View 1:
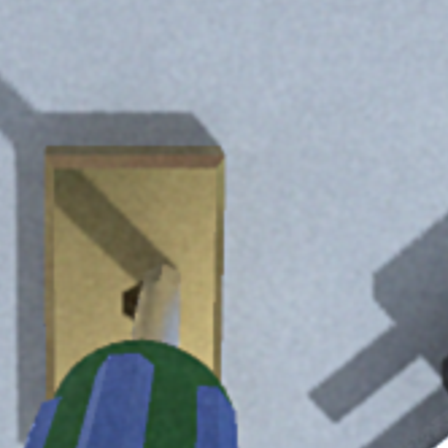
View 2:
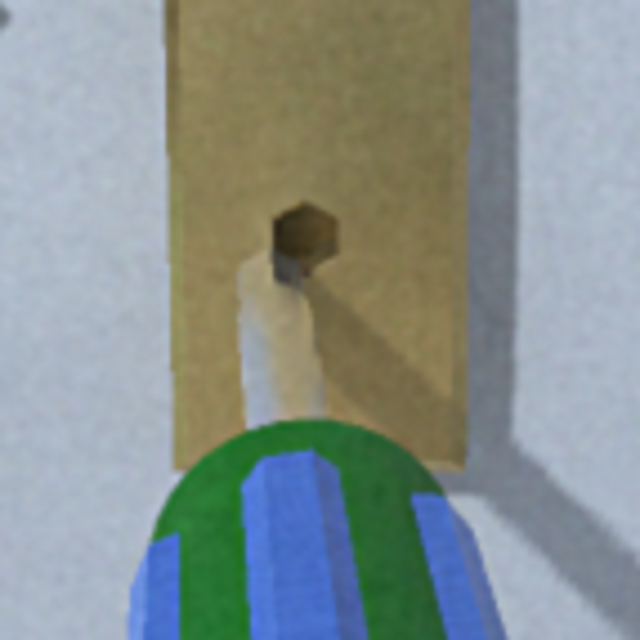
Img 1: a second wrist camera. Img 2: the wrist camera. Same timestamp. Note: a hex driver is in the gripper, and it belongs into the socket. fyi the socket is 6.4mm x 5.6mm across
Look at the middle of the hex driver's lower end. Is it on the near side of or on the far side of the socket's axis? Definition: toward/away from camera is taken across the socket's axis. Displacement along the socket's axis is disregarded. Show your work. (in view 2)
View 2: leading end at (269, 278), socket at (304, 238)
View 1: leading end at (163, 282), socket at (141, 303)
Let g be the gap along the axis, d the offset away from view 2's camera, and s the offset to the right in view 2
s ≈ -2.4 mm
In view 2 it looks 4.0 mm out along the axis: 0.26 g + 0.96 d + 0.03 s = 4.0
In view 1 it looks -2.8 mm out along the axis: 0.35 g - 0.89 d - 0.3 s = -2.8
Solving: g = 0.4 mm, d = 4.1 mm
Answer: far side
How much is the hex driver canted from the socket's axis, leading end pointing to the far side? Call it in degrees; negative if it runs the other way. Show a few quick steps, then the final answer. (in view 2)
If it were straight, the hex driver would be seen about 17° from end-on
It's seen about 19° from end-on
Its rear end leans 19 - 17 = 2° to the far side, so its leading end points to the near side
Answer: -2
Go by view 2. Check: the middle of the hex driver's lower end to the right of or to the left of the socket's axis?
left
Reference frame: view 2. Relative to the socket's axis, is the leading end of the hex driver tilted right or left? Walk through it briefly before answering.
Leading end at (269, 278)
50 mm back along its center line: (302, 539)
If it were straight, that would be at (219, 503)
The difference has a component of 88.0 px right
At about 15.93 px/mm, that's 88.0 / 15.93 = 5.5 mm
Its rear end leans asin(5.5 / 50) = 6° that way, so its leading end points left
Answer: left
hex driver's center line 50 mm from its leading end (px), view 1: (143, 417)
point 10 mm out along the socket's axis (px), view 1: (144, 328)
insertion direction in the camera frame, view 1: [0.00, -0.17, 0.99]
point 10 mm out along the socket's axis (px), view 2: (299, 269)
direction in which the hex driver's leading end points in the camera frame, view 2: [-0.10, -0.22, 0.97]
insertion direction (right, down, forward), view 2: [0.00, -0.17, 0.99]
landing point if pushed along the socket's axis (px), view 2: (270, 277)
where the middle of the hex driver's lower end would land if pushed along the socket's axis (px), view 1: (162, 281)
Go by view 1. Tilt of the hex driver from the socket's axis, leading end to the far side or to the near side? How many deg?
far side, 4°
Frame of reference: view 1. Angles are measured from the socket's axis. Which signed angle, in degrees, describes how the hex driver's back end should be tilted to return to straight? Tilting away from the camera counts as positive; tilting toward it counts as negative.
+4°
